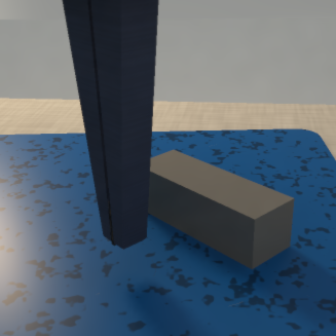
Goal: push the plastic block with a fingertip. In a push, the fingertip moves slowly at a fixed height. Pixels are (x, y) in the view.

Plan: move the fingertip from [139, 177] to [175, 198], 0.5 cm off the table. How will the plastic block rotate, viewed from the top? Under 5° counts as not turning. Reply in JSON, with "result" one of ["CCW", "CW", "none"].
{"result": "none"}
